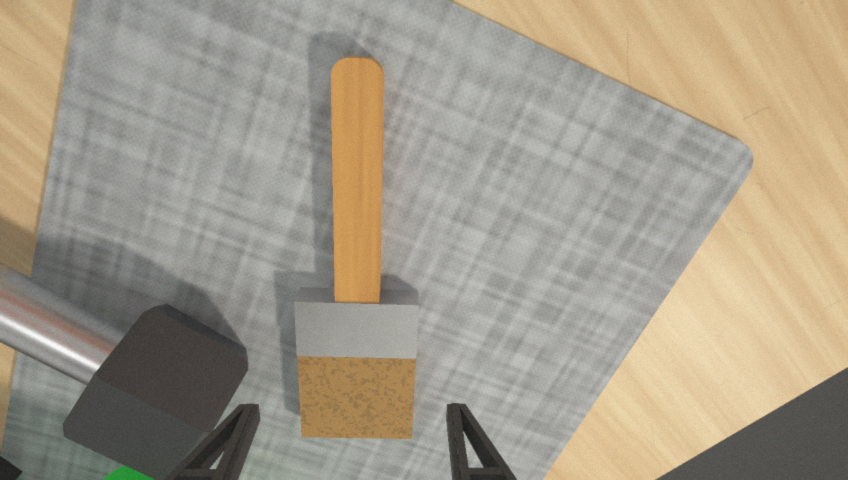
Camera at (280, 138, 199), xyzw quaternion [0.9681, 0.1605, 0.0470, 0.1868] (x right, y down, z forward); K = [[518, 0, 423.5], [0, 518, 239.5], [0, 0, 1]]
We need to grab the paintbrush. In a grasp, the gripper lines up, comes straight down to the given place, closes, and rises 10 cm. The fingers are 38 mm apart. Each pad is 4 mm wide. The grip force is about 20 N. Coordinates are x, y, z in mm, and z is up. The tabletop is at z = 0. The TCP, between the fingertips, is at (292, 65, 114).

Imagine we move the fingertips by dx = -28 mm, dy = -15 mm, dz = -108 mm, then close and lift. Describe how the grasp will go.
A finger hits the paintbrush on the way in.
